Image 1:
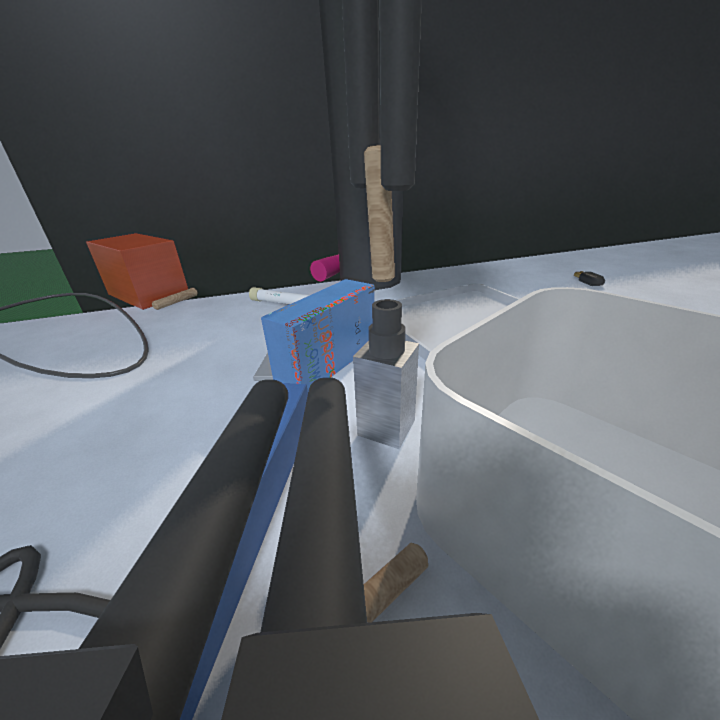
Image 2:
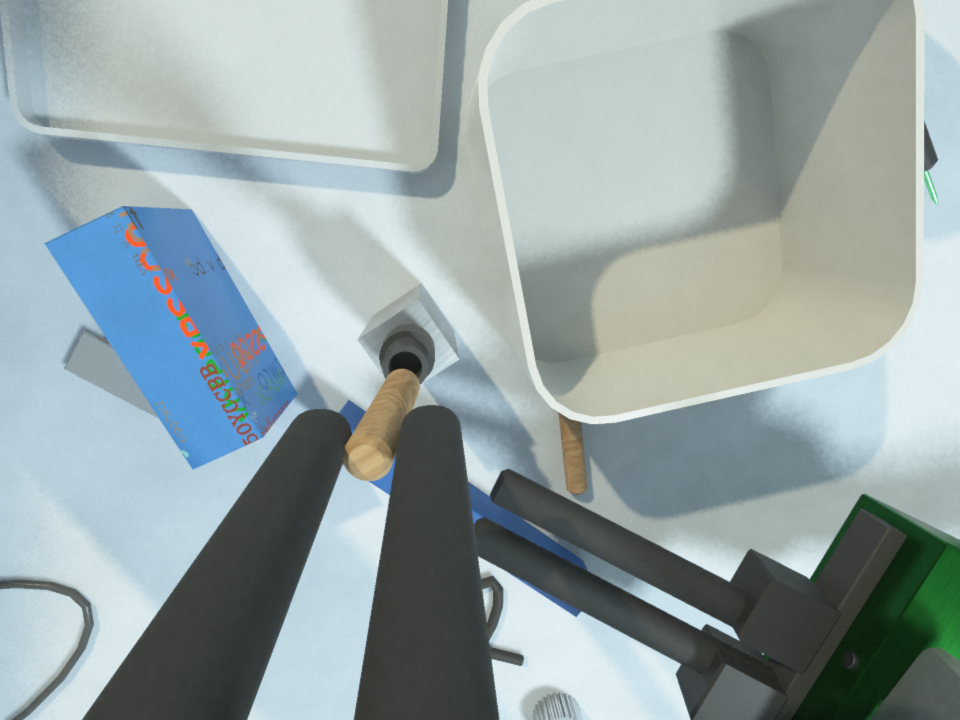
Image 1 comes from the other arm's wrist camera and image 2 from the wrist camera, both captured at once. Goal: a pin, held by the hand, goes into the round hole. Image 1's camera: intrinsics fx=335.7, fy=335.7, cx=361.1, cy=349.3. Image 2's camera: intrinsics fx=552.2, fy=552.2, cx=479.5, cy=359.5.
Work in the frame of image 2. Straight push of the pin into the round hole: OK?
No. Tilt the pin's back end 4.8° right, pivoting on its leading end. Shift the pin 1.7 mm closer to the camera. Then slide it straight in.
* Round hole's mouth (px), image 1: (386, 304)
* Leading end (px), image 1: (383, 280)
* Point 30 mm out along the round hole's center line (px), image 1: (387, 237)
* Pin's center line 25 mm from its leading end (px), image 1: (380, 220)
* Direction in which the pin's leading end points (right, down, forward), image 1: [0.08, 0.90, 0.43]
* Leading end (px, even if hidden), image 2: (403, 384)
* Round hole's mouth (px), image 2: (405, 367)
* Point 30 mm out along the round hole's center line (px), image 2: (399, 398)
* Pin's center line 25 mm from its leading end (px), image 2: (388, 414)
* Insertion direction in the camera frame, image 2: [-0.08, -0.24, 0.97]
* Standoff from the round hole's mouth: 12.0 mm
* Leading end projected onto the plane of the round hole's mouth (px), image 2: (405, 373)
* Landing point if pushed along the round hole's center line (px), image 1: (383, 305)
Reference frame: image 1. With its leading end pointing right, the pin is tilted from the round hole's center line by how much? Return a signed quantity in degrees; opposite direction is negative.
2.8
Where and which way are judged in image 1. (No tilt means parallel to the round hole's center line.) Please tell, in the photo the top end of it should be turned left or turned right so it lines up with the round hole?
right
